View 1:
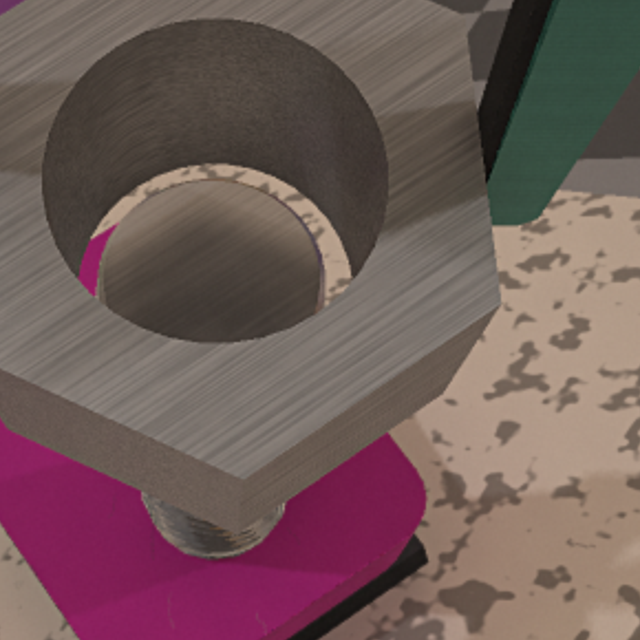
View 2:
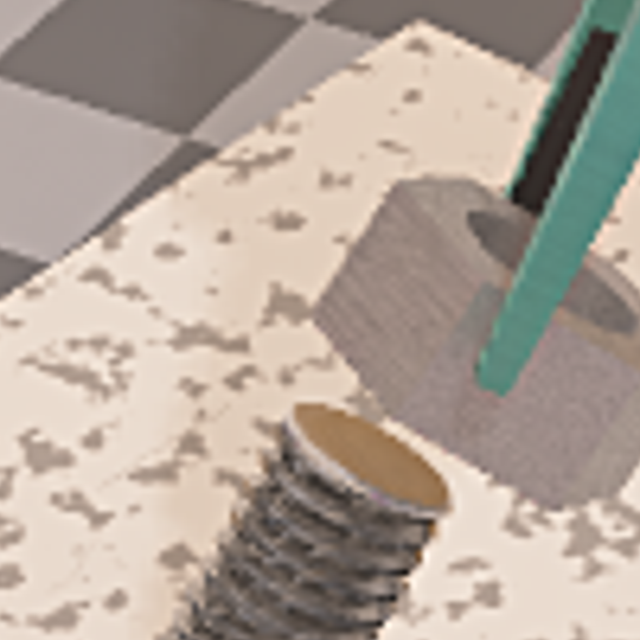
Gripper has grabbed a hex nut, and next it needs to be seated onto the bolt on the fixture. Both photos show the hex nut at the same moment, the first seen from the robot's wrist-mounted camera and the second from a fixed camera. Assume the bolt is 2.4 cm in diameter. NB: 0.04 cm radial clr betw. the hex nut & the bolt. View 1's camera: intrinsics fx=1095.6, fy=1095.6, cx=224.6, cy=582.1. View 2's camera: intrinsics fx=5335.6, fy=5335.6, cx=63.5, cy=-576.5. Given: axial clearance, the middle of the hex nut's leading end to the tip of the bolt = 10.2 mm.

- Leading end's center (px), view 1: (215,293)
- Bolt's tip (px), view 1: (211,277)
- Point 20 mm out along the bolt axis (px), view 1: (210,159)
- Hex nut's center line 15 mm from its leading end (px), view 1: (215,213)
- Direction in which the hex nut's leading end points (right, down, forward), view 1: [-0.01, 0.14, 0.99]
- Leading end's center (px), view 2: (462,408)
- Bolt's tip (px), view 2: (371,453)
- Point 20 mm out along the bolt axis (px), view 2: (449,314)
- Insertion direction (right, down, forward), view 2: [-0.46, 0.87, 0.17]
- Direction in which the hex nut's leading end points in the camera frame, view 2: [-0.52, 0.84, 0.16]
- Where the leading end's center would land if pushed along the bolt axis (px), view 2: (422,479)
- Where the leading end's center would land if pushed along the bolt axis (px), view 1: (215,342)
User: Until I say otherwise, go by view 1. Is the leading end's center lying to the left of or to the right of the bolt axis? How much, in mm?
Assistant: 0.3 mm right
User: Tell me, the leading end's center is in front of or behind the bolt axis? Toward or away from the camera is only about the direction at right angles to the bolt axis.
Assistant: In front
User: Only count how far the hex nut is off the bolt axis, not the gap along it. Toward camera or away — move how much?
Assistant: 7.0 mm away from the camera.
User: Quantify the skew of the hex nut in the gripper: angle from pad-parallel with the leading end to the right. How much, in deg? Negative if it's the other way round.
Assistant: -1
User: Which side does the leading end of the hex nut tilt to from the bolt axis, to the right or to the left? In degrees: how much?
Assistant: 0°
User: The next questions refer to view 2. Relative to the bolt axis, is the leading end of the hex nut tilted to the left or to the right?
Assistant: Left
